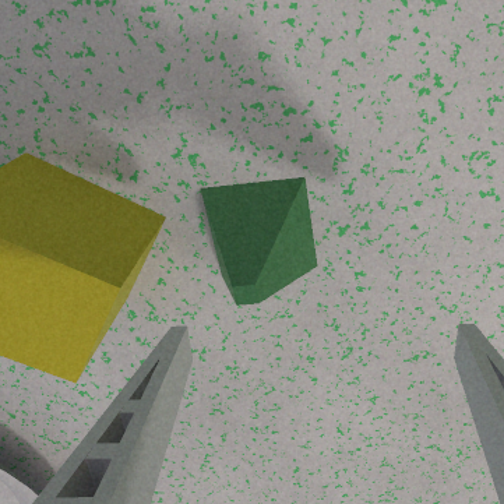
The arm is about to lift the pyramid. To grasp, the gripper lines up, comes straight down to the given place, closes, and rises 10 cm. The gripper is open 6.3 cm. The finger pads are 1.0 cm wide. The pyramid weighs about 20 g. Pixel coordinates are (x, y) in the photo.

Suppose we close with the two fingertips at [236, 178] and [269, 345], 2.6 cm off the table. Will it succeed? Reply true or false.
true
